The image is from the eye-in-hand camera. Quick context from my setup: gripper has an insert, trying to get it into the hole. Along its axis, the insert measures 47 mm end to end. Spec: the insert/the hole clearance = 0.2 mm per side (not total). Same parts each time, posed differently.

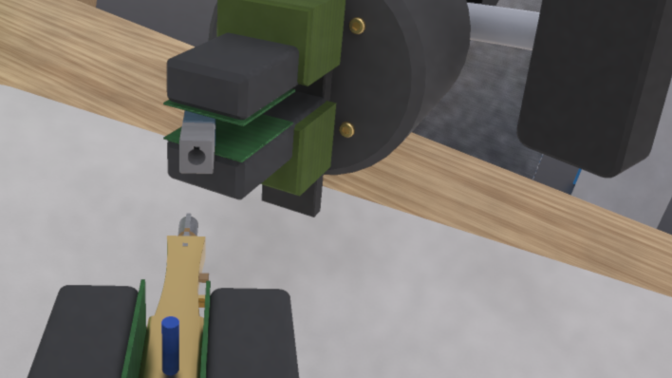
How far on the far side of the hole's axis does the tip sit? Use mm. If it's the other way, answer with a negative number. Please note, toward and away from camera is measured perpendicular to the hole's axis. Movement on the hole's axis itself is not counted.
0

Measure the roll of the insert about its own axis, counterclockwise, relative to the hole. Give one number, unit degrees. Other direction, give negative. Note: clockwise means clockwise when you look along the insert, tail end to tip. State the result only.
0

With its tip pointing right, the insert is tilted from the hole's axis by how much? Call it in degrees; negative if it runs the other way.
0

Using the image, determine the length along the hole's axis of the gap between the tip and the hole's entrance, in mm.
29 mm

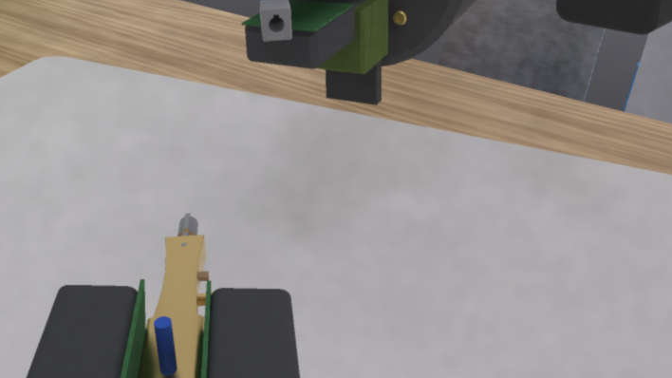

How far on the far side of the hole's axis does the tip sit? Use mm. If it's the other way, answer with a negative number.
22

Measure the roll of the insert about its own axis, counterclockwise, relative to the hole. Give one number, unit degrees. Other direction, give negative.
-1

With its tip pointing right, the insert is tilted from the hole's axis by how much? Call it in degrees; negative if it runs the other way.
0

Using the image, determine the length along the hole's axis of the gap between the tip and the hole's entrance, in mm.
64 mm

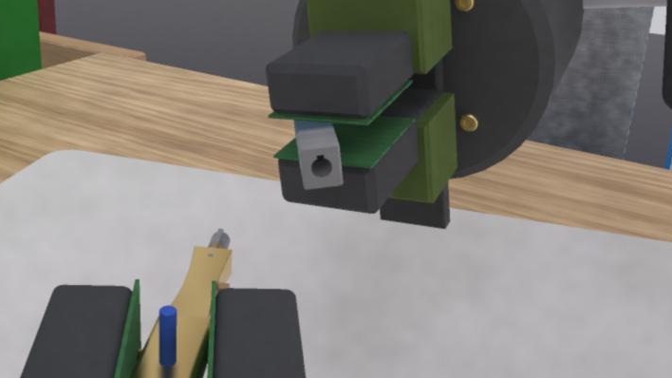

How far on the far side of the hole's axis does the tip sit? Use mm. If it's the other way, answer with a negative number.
11

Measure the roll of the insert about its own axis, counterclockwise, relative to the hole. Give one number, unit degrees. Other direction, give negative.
-10

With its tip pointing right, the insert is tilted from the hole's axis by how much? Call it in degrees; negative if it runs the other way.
8

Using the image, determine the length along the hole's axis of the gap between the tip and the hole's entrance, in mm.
6 mm

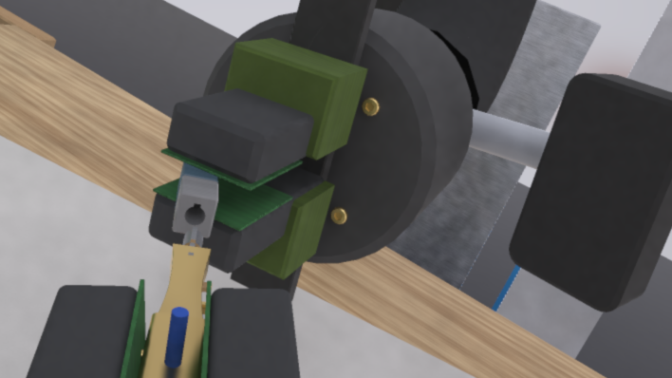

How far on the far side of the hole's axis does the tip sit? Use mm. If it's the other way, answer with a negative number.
2

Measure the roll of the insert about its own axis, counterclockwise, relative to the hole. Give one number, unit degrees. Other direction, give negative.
4

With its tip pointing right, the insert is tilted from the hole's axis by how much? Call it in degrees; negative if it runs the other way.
3

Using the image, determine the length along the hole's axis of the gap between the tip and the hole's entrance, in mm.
6 mm

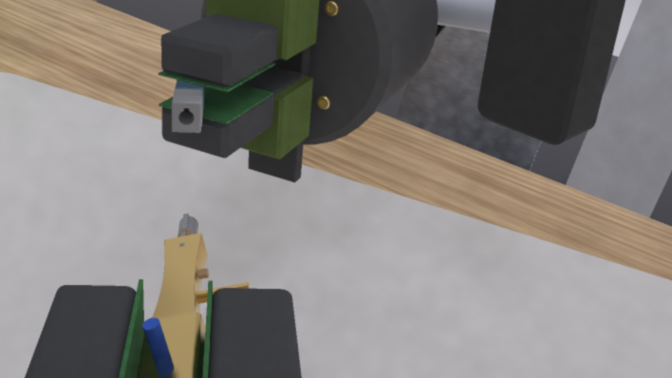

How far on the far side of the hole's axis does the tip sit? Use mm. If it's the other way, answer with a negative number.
-3

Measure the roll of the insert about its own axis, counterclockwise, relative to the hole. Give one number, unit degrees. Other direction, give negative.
14

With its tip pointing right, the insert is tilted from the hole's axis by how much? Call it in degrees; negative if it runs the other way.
0

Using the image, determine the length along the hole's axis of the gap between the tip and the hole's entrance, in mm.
57 mm

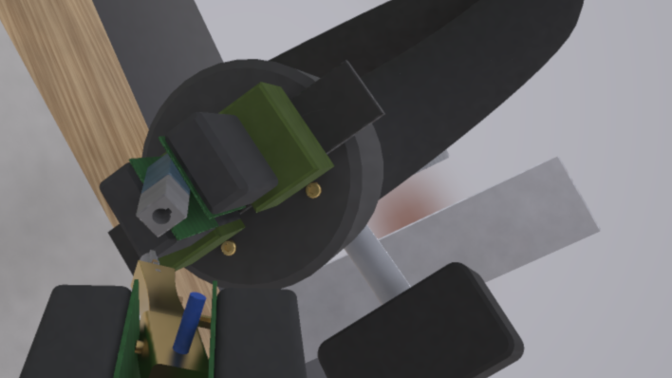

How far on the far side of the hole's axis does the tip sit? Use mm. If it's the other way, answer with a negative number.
-3

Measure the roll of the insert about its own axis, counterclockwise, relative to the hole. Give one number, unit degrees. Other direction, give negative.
32

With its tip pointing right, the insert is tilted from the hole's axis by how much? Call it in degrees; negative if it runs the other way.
-9

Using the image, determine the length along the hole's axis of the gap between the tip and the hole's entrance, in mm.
22 mm
